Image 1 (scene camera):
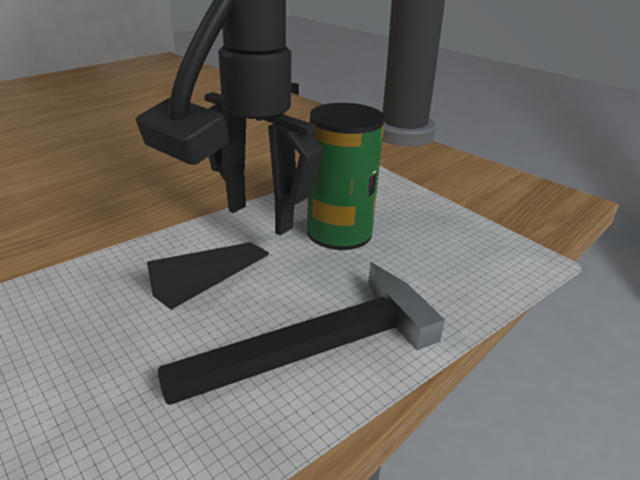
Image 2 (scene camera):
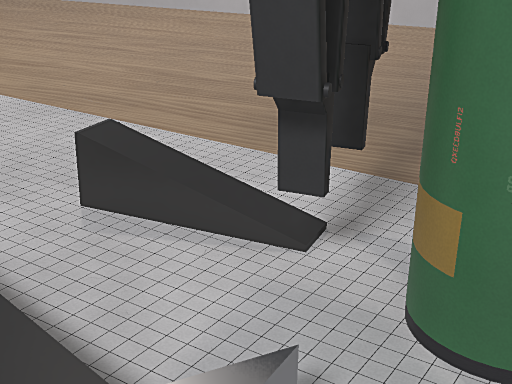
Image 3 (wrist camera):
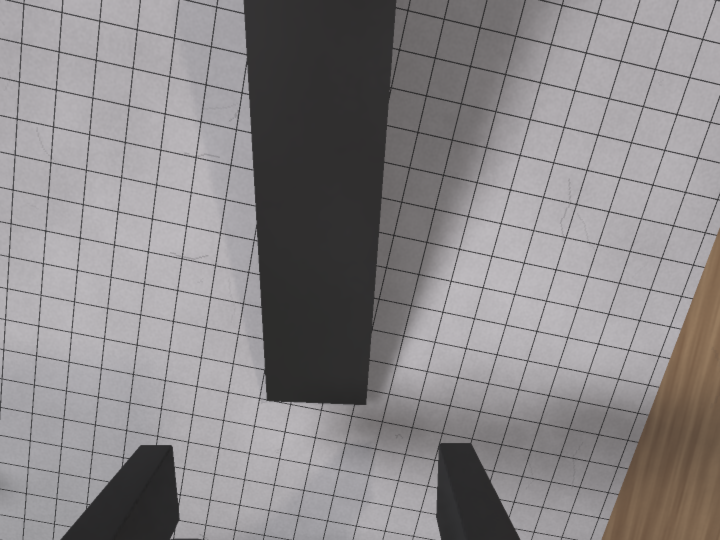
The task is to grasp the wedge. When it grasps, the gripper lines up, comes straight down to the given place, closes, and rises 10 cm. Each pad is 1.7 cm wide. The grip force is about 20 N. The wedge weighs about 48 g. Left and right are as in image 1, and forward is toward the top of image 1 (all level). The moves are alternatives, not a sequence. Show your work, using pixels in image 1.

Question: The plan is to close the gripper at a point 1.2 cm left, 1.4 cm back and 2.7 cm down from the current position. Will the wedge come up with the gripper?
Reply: Open fingertips: [226, 241] and [266, 262]
Their height above the table: 0.5 cm
Way in: clear.
The fingers overlap it by 0.5 cm from their tips.
Width at the pads: 2.5 cm
Once gripped, the pads press on it about 5° from head-on.
Weight: about 48 g
Center of mass: [199, 270], 5.3 cm horizontally from the middle of where it's gripped
The pads can hold that.
Answer: Yes.

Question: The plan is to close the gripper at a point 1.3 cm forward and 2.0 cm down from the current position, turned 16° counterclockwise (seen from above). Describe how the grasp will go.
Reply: Open fingertips: [238, 224] and [286, 236]
Their height above the table: 1.2 cm
Way in: clear.
Between the pads: nothing. They close 3.2 cm to the side of it.
Answer: The fingers miss it, and close on air.

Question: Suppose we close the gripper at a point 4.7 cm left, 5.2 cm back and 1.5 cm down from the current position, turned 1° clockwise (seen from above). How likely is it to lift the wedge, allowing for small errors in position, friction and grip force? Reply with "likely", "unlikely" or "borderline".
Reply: Open fingertips: [179, 252] and [219, 276]
Their height above the table: 1.7 cm
Way in: clear.
The fingers overlap it by 0.8 cm from their tips.
Width at the pads: 2.4 cm
Once gripped, the pads press on it head-on.
Weight: about 48 g
Center of mass: [199, 270], 0.1 cm horizontally from the middle of where it's gripped
The pads can hold that.
Answer: likely

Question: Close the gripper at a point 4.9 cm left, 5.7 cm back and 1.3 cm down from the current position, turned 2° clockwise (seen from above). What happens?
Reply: Open fingertips: [176, 254] and [215, 279]
Their height above the table: 1.9 cm
Way in: clear.
The fingers overlap it by 0.8 cm from their tips.
Width at the pads: 2.4 cm
Once gripped, the pads press on it head-on.
Weight: about 48 g
Center of mass: [199, 270], 0.4 cm horizontally from the middle of where it's gripped
The pads can hold that.
Answer: It's held firmly, and lifts cleanly.

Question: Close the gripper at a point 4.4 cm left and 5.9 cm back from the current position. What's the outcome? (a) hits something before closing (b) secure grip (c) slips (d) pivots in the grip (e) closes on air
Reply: Open fingertips: [179, 242] and [221, 266]
Their height above the table: 3.2 cm
Way in: clear.
Between the pads: nothing. They close 0.5 cm short of it.
Answer: e
